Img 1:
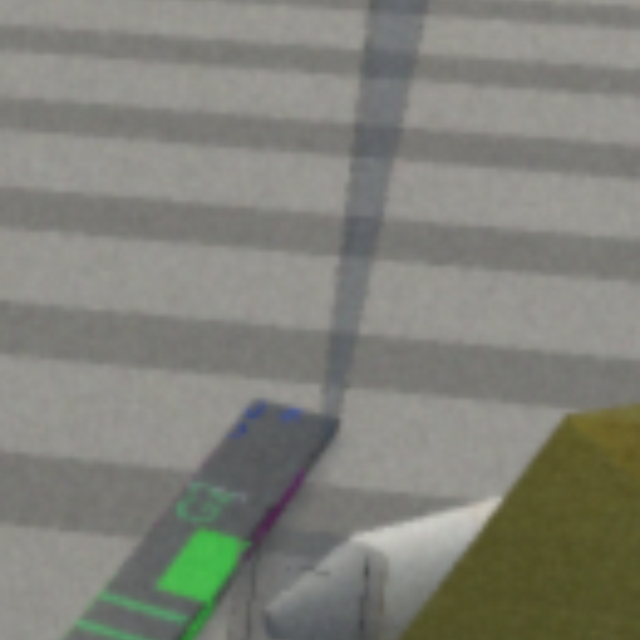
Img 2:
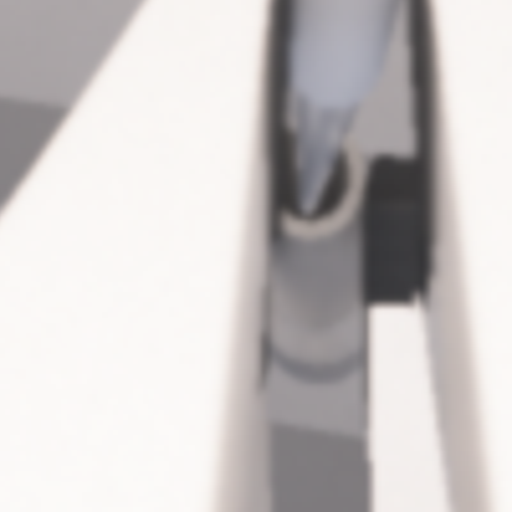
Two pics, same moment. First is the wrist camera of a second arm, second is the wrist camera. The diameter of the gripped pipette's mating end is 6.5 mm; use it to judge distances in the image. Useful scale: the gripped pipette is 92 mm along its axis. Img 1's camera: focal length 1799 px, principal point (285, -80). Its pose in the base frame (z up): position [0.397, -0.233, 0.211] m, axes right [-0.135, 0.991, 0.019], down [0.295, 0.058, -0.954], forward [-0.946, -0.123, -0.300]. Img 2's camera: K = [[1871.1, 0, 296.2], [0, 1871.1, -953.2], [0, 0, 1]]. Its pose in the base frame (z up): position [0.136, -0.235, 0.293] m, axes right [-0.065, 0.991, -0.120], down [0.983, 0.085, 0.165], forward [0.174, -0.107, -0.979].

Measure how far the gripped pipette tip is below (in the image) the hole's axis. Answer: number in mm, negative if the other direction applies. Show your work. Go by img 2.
Tip at (307, 205), hole at (309, 173)
Gap along the axis ≈ 7.3 mm
Pushed straight in, it lands at (308, 220)
Its miss has a component of 47.5 px down in the image
Scale that way ≈ 11.38 px/mm
Offset = 47.5 / 11.38 = 4.2 mm
So: 4.2
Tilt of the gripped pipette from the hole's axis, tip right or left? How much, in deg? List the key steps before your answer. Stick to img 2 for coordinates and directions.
Tip at (307, 205)
50 mm back along its center line: (331, 69)
If it were straight, that would be at (295, 68)
The difference has a component of 35.9 px right
At about 12.84 px/mm, that's 35.9 / 12.84 = 2.8 mm
Its back end leans asin(2.8 / 50) = 3° that way, so its tip points left
So: Left, 3°
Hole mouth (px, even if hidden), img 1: (312, 552)
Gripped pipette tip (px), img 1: (326, 439)
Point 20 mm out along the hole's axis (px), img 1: (339, 303)
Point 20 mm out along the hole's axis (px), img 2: (305, 125)
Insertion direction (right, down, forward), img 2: [0.02, 0.67, 0.74]
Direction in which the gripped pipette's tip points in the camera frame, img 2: [-0.03, 0.67, 0.74]
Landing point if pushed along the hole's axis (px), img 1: (316, 536)
